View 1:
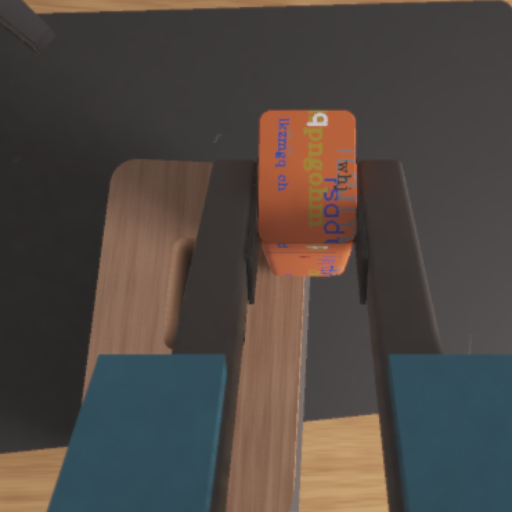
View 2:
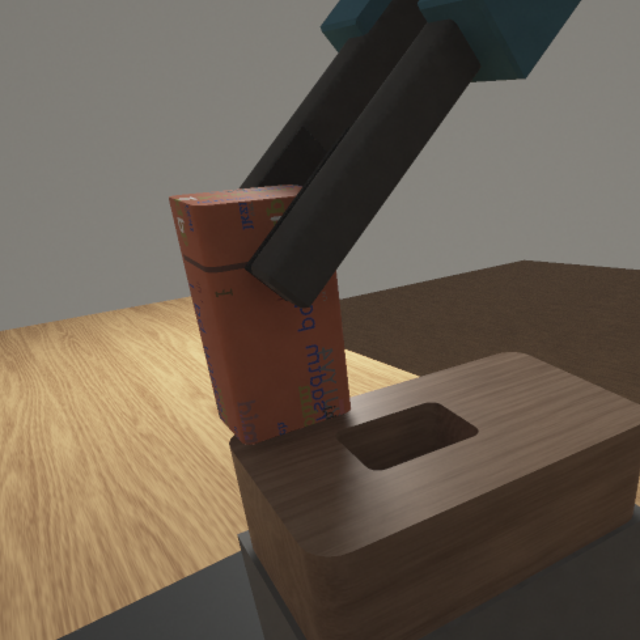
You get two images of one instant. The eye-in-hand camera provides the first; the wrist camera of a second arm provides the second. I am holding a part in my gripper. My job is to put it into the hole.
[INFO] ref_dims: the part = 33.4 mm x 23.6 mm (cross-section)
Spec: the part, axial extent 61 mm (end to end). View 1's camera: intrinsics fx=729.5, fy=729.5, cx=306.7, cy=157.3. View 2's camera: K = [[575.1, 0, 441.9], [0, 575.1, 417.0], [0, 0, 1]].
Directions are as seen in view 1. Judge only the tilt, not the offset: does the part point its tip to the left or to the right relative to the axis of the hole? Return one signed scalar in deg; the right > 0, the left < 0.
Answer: 0
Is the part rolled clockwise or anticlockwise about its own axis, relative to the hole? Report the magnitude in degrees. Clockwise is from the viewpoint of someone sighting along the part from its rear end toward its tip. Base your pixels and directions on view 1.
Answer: 3° anticlockwise
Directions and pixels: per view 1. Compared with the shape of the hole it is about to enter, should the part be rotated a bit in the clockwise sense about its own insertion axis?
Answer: Yes
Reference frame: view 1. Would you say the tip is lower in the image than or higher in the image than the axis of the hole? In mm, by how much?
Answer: 22 mm higher
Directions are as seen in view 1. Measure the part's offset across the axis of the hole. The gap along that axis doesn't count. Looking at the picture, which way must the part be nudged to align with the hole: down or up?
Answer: Down
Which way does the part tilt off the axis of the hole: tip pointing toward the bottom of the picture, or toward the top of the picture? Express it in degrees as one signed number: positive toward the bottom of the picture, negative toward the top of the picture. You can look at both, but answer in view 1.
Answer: 0
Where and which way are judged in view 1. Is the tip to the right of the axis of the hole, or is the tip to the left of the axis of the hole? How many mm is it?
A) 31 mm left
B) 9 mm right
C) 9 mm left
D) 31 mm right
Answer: D
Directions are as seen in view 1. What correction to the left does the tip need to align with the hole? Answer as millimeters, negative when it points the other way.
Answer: 31
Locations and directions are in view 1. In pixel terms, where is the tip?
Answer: [307, 223]
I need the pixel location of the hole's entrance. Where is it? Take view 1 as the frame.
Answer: [207, 294]
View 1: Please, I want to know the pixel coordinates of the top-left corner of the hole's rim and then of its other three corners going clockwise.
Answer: [173, 237], [251, 240], [243, 353], [162, 349]
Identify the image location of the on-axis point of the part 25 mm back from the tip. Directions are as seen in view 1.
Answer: [307, 206]
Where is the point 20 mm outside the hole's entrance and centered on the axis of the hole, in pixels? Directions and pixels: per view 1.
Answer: [198, 287]
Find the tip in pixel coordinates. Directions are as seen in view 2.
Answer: [285, 412]
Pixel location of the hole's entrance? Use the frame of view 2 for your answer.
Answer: [407, 432]
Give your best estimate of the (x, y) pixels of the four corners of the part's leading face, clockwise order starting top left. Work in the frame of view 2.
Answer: [216, 415], [318, 384], [355, 410], [245, 447]
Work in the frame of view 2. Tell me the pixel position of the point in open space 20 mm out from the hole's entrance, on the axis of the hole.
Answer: [403, 367]
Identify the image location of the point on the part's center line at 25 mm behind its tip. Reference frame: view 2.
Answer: [272, 332]
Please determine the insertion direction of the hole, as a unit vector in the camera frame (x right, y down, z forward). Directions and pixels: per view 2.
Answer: [0.02, 0.88, 0.48]
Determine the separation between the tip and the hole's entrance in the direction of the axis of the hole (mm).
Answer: 1
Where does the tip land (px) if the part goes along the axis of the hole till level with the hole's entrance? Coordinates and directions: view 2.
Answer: [286, 415]
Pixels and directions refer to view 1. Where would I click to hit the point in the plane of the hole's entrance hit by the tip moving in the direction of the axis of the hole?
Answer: [307, 224]
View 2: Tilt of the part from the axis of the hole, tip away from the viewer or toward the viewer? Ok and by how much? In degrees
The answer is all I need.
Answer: 0°
